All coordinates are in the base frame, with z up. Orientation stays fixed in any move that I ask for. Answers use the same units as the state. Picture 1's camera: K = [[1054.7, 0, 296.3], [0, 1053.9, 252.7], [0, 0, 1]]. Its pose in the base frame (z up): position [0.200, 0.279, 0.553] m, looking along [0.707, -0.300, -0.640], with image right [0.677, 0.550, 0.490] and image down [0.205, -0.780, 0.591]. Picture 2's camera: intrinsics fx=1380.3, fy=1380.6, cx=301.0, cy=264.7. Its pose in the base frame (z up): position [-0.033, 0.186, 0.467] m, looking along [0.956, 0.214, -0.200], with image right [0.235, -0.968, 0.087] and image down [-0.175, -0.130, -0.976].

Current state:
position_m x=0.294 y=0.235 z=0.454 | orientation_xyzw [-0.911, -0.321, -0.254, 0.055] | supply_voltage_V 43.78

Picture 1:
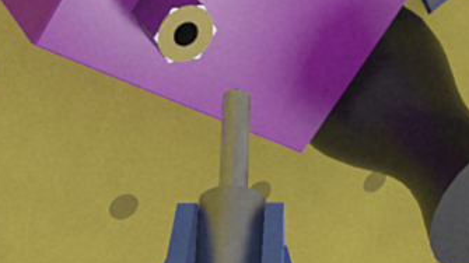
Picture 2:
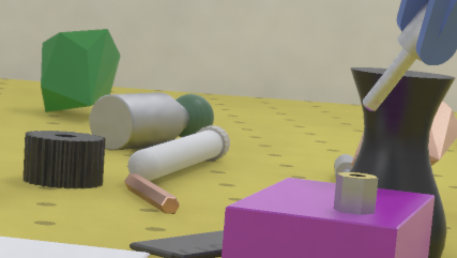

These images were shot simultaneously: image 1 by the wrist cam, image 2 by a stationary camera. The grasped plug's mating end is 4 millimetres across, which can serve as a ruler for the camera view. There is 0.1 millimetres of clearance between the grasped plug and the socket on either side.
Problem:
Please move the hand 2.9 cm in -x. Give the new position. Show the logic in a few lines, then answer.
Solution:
Now at x=0.294 y=0.235 z=0.454
Move by x=-0.029 y=0.000 z=0.000
x: 0.294 - 0.029 = 0.265
y: 0.235 + 0.000 = 0.235
z: 0.454 + 0.000 = 0.454
Answer: x=0.265 y=0.235 z=0.454
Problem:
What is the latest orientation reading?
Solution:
[-0.911, -0.321, -0.254, 0.055]
